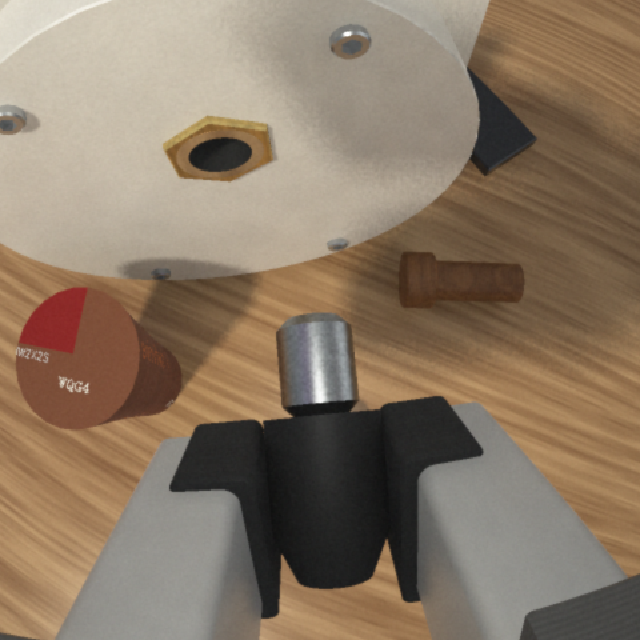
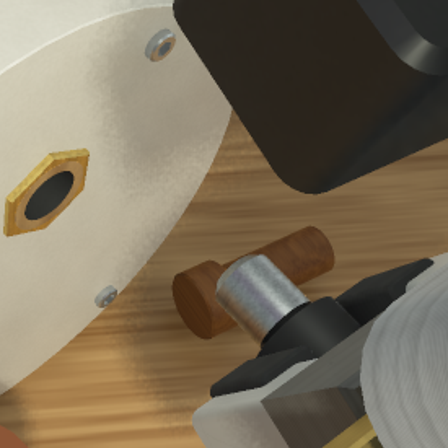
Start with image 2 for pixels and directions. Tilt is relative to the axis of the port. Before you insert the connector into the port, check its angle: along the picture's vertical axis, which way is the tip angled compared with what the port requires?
Up

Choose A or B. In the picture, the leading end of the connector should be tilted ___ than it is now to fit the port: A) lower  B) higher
A

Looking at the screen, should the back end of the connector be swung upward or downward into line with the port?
upward

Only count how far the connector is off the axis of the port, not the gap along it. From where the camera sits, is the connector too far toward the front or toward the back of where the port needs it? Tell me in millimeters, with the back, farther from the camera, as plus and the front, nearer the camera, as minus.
+1 mm

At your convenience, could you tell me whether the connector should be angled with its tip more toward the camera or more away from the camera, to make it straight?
Toward

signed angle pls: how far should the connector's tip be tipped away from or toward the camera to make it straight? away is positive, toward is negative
-2°

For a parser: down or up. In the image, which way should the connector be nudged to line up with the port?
down

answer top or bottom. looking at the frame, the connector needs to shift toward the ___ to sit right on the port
bottom
